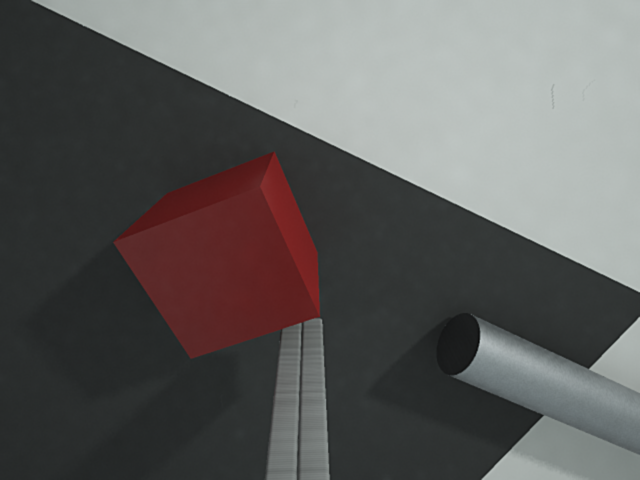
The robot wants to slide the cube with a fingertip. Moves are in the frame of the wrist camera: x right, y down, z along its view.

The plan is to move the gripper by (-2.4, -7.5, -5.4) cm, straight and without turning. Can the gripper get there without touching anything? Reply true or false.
false

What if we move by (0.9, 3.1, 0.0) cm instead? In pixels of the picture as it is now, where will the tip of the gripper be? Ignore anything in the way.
(331, 441)

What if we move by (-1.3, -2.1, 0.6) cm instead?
(265, 284)
